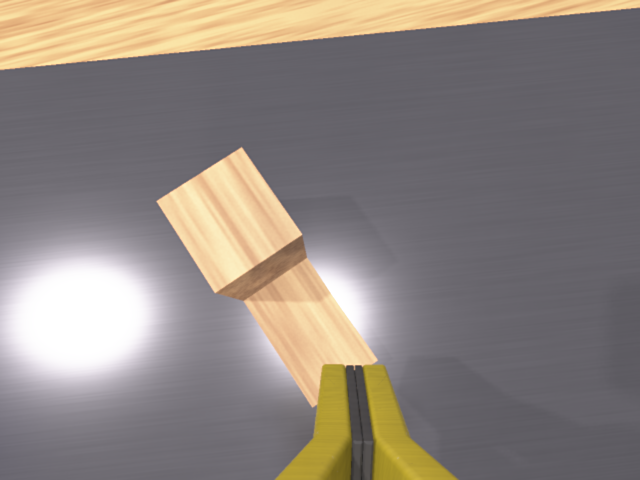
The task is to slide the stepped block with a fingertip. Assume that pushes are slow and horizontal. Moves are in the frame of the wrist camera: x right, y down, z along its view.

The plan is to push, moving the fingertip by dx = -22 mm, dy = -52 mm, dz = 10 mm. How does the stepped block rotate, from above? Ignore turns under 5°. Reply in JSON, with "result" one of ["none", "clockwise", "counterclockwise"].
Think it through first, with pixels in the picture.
The push goes from (353, 388) to (283, 222).
In the picture, it goes mostly up.
The center of mass is at (261, 259). Projected to the push's height, it's at (250, 247).
The push's line passes right of the center of mass.
Pushing up, right of the center of mass, turns it counterclockwise.
Answer: {"result": "counterclockwise"}
